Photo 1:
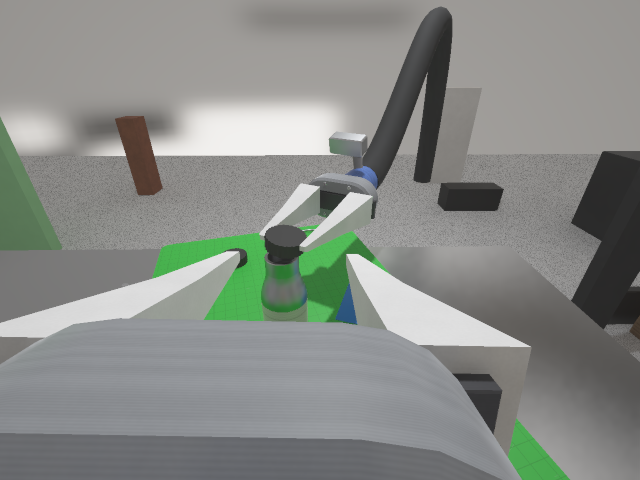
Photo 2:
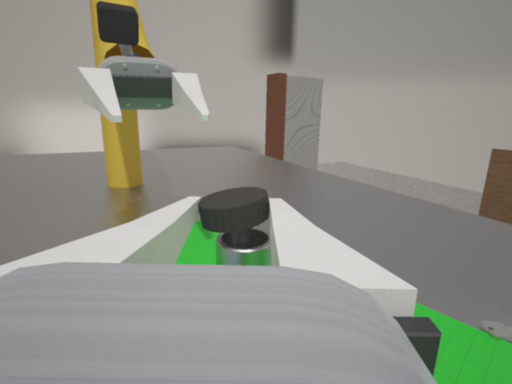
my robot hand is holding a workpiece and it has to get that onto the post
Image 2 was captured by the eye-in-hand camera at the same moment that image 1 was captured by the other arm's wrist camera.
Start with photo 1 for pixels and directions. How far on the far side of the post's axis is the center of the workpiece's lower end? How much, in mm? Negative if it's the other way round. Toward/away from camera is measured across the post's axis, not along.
-3.2

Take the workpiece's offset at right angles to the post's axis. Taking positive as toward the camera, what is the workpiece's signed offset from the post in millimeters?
+3.2 mm

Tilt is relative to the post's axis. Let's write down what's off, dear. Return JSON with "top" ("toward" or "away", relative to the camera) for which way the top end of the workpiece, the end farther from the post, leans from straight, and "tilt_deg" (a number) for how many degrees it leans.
{"top": "toward", "tilt_deg": 5}

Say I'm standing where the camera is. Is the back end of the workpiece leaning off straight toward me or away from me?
Toward

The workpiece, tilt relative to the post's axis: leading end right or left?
left

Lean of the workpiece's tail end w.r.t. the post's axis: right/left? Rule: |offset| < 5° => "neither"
right

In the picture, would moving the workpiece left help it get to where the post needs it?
Yes

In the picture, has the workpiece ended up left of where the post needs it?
No
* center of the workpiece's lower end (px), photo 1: [285, 246]
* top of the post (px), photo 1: [281, 255]
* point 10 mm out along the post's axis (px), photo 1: [280, 247]
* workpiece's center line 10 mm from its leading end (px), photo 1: [286, 238]
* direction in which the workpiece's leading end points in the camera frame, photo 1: [-0.14, 0.84, 0.53]
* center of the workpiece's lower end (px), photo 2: [236, 218]
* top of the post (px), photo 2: [245, 237]
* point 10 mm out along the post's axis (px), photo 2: [245, 222]
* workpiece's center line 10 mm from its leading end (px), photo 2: [233, 202]
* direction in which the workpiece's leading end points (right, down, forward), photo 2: [0.13, 0.96, 0.25]
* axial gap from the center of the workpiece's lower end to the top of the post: 12.4 mm
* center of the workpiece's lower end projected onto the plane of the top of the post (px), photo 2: [236, 237]
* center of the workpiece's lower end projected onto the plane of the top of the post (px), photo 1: [285, 256]

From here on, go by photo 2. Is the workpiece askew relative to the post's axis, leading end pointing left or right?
right
